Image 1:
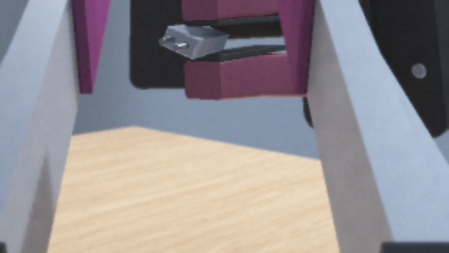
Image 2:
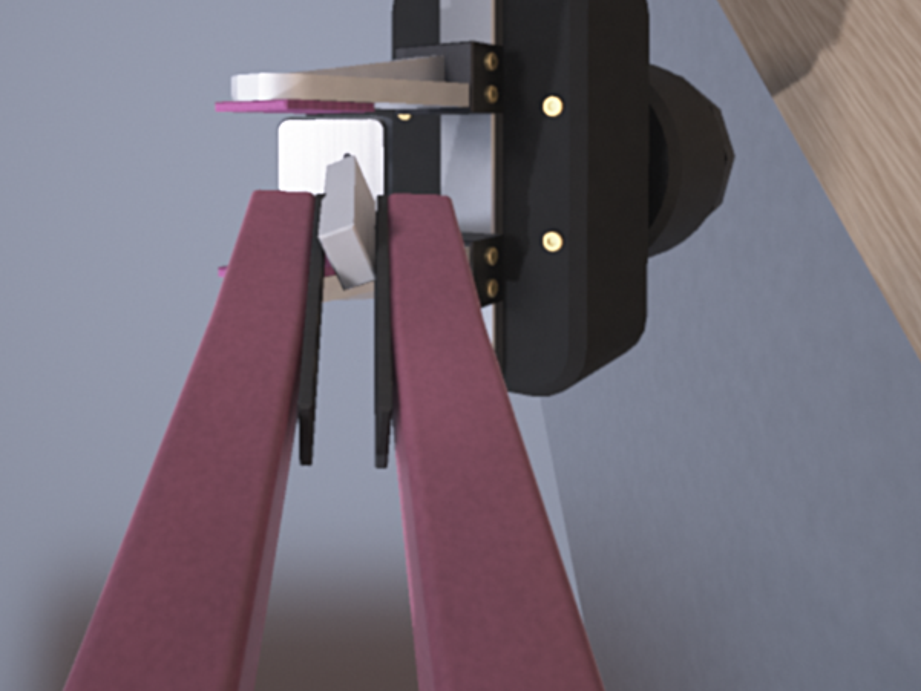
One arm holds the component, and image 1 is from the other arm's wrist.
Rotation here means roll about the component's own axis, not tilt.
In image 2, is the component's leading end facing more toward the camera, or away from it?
Away
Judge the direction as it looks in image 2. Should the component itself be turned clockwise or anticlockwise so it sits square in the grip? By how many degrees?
Clockwise, 23 degrees
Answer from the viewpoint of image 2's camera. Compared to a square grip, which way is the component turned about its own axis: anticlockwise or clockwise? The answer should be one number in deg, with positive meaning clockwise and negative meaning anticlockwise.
-23
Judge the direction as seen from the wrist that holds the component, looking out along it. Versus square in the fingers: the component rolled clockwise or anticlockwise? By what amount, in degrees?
Anticlockwise, 23 degrees
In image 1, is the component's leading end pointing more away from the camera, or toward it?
Toward
